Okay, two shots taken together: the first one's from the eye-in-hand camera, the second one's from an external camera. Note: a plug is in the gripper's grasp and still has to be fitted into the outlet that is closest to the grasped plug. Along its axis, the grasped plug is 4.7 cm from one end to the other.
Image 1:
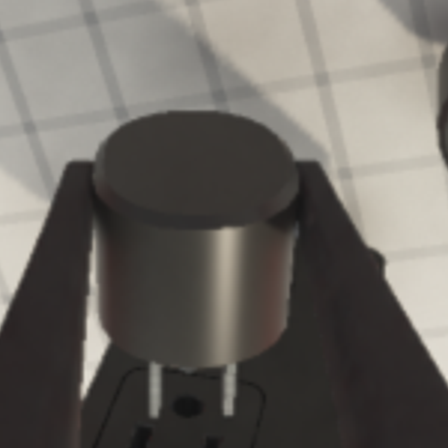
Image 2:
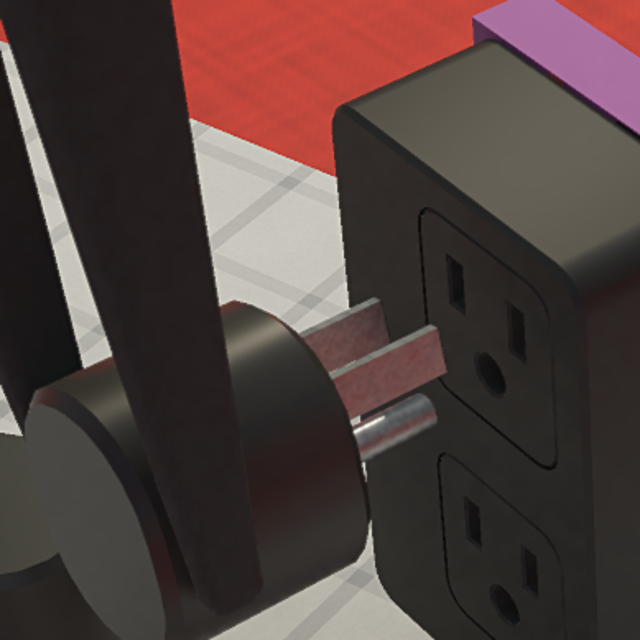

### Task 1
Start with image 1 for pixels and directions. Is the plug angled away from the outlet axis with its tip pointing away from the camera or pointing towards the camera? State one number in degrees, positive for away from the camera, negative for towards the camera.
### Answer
+1

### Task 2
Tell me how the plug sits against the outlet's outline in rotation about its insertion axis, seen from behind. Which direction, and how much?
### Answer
Counterclockwise, 14 degrees

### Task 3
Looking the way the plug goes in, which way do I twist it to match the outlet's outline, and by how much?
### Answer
Clockwise, 14°

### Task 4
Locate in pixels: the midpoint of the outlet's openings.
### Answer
(180, 425)

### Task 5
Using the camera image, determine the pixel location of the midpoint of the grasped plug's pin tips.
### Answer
(189, 386)

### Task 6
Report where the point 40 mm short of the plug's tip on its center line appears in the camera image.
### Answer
(194, 198)

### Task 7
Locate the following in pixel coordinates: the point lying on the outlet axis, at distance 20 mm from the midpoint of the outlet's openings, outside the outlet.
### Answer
(183, 341)

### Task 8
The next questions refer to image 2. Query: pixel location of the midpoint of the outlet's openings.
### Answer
(487, 339)

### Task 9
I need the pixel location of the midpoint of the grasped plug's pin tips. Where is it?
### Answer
(420, 368)

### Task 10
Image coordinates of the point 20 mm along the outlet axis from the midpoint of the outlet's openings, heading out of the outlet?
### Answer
(359, 406)

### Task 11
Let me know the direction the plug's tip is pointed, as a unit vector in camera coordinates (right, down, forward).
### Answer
[0.75, -0.39, 0.54]

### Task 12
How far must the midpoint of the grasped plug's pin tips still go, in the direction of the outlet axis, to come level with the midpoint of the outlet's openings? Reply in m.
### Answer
0.010 m

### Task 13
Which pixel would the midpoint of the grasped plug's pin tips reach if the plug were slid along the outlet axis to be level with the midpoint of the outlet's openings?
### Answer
(481, 336)

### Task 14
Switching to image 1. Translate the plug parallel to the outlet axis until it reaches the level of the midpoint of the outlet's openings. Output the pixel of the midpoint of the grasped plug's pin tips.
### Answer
(188, 425)
